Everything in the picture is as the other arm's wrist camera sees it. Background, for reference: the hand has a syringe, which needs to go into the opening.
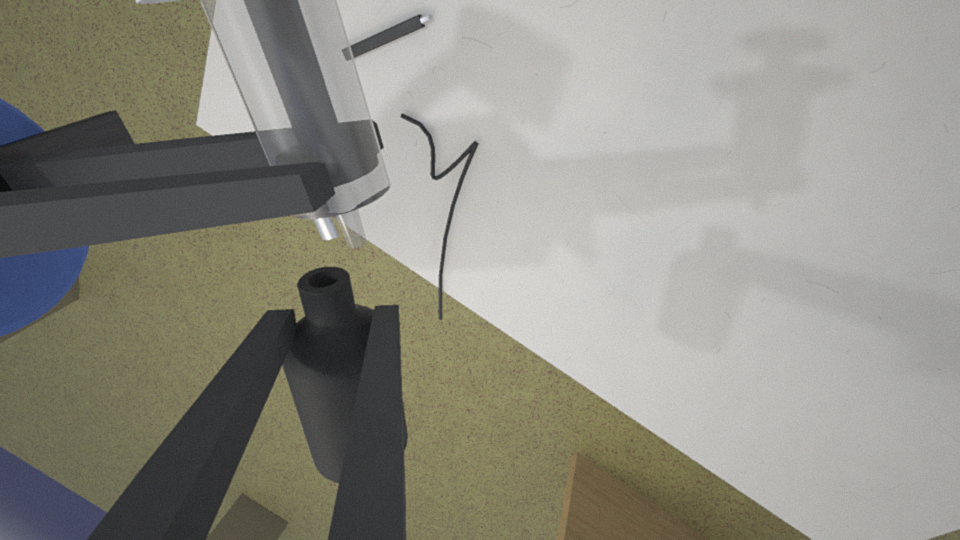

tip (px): [357, 243]
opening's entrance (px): [323, 279]
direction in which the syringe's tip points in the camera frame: [0.18, 0.84, 0.51]
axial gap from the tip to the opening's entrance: 12 mm
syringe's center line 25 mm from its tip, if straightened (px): [340, 141]
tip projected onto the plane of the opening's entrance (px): [365, 285]
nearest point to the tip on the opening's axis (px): [314, 238]
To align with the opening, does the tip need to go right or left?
left
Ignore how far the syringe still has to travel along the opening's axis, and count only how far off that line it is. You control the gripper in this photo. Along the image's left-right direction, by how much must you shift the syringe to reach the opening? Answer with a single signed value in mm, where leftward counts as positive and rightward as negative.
+10 mm
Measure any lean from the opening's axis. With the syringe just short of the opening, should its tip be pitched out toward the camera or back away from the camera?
Back away from the camera
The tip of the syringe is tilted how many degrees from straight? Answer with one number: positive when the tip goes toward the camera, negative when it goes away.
+4°
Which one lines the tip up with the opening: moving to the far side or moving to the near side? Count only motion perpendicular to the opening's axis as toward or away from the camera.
far side
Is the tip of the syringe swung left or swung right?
It's swung right.
